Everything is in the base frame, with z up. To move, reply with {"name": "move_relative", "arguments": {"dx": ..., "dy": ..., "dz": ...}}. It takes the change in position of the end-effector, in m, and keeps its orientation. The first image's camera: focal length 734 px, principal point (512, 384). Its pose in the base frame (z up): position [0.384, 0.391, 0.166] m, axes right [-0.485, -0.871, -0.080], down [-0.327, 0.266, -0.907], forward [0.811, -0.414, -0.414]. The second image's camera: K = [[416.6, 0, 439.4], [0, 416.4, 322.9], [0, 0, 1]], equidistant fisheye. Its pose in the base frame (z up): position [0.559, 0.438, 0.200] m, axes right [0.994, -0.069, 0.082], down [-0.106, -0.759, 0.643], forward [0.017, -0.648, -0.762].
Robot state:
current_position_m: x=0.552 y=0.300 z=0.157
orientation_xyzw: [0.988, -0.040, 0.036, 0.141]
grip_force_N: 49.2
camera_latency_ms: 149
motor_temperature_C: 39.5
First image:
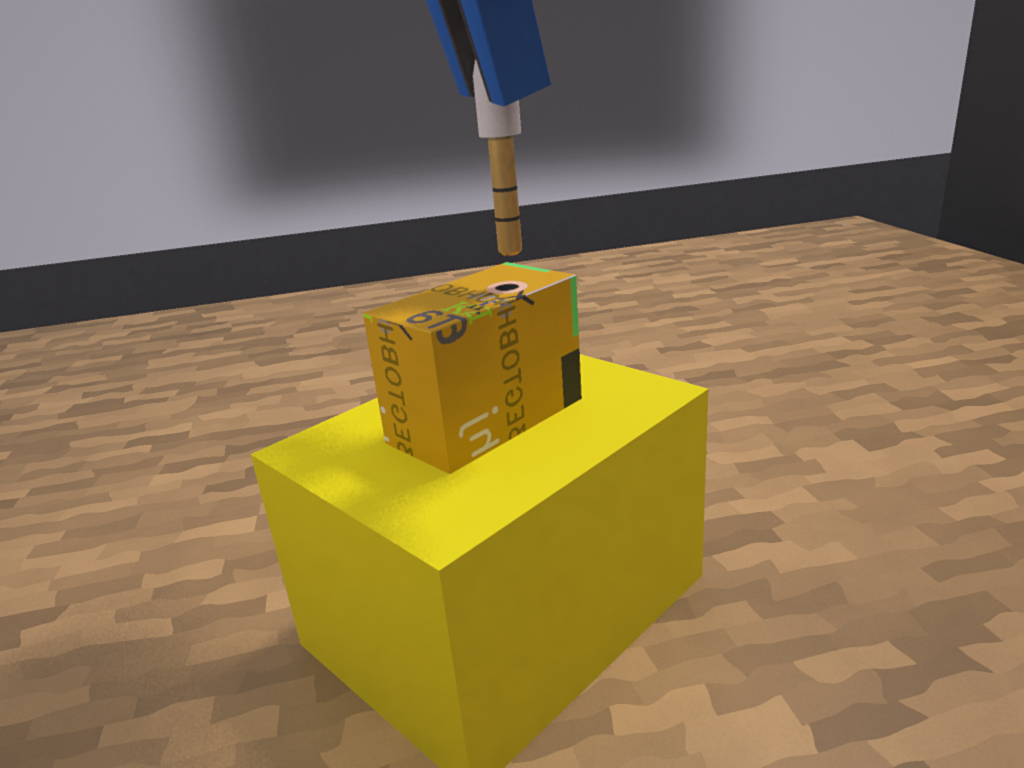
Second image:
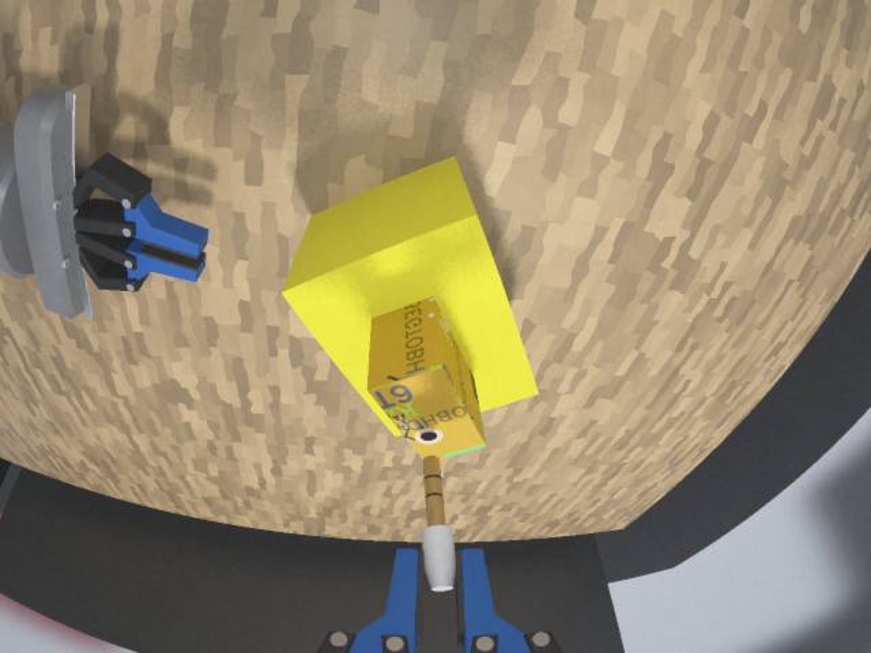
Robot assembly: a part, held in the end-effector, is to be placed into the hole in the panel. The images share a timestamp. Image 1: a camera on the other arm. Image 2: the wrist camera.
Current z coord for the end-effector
0.157 m
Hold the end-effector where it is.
{"name": "move_relative", "arguments": {"dx": 0.000, "dy": 0.000, "dz": 0.000}}
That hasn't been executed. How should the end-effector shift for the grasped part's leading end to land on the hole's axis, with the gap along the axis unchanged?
{"name": "move_relative", "arguments": {"dx": 0.000, "dy": 0.002, "dz": 0.000}}
